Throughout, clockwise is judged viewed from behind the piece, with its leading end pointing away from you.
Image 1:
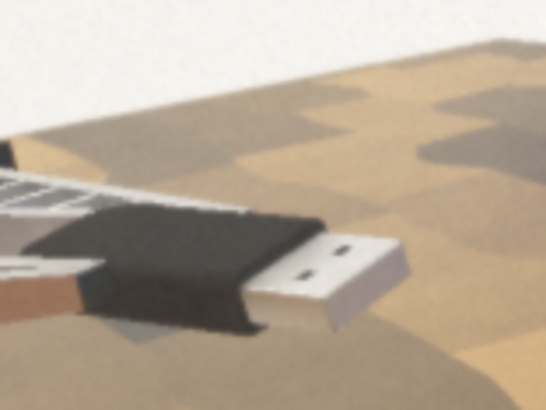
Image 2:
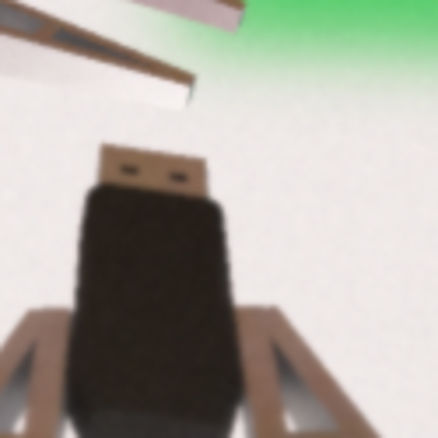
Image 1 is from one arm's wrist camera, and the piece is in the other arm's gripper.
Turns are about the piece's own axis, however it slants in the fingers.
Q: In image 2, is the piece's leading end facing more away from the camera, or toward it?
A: away
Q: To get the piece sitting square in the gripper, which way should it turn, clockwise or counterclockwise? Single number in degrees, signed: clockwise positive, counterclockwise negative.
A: -11
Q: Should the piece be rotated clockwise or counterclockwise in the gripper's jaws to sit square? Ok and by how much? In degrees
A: 11° counterclockwise
